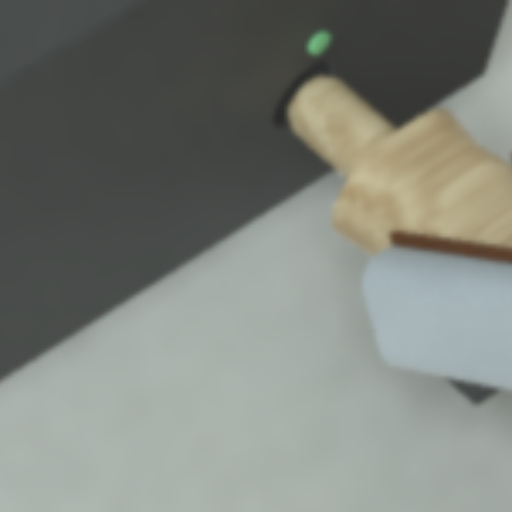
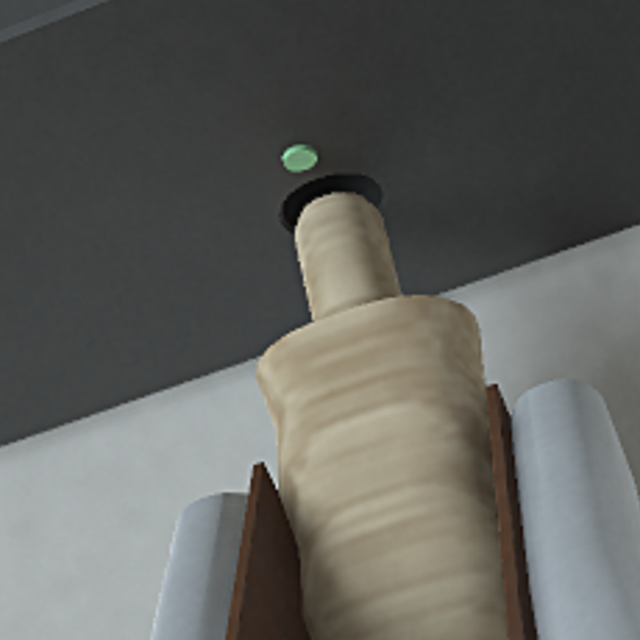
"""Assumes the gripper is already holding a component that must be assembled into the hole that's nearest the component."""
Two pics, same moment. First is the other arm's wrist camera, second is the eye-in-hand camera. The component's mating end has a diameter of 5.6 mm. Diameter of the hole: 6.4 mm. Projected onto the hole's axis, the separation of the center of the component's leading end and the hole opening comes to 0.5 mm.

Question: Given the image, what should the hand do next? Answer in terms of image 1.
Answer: It's lined up and straight, so push it straight in.
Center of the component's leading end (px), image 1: [308, 98]
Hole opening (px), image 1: [303, 94]
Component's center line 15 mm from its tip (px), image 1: [431, 206]
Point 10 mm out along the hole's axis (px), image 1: [385, 166]
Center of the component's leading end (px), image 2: [335, 213]
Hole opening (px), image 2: [333, 207]
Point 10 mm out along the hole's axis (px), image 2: [365, 342]
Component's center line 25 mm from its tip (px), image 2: [421, 579]
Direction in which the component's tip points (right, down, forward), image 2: [-0.21, -0.85, 0.48]
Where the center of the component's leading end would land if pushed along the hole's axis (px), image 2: [333, 207]
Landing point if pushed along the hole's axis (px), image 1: [303, 94]
